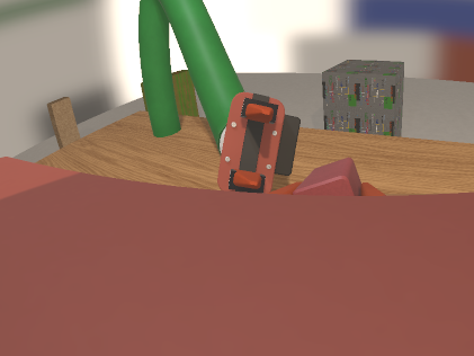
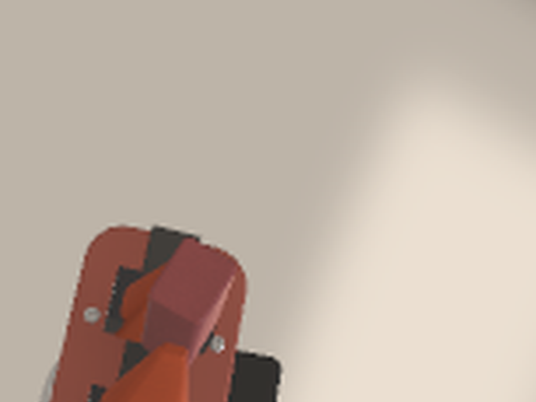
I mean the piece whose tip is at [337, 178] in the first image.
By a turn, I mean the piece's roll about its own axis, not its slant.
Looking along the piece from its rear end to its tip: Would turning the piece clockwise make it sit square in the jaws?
Yes
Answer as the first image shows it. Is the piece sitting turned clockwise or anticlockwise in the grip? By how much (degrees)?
19° anticlockwise
